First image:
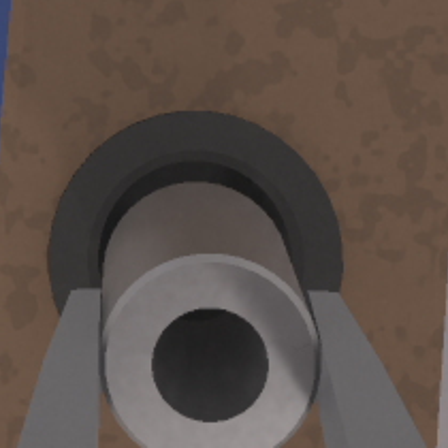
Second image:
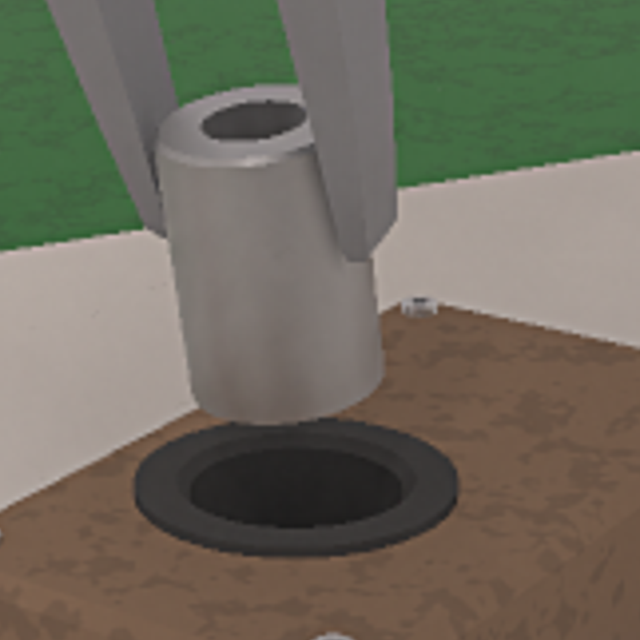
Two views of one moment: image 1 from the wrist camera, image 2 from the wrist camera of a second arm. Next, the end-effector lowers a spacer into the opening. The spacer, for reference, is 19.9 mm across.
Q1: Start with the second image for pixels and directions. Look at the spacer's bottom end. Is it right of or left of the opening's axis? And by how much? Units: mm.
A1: Left, 0.8 mm
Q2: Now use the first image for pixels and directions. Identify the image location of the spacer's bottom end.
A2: [196, 273]
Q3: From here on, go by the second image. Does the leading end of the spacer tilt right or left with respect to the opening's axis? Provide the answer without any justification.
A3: Right
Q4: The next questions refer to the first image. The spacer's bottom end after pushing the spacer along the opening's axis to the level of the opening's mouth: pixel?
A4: [187, 259]
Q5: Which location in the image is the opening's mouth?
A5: [195, 259]
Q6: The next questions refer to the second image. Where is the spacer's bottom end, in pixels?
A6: [287, 377]
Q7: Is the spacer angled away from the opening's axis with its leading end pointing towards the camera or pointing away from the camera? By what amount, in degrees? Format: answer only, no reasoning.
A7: Away, 6 degrees
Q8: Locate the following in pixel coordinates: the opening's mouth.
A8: [295, 478]
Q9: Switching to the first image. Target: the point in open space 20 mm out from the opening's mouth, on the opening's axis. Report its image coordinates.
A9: [214, 288]
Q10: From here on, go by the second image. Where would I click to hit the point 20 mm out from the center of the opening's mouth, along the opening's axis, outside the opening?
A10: [295, 295]
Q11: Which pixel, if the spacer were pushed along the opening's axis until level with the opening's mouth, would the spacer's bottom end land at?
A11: [288, 475]
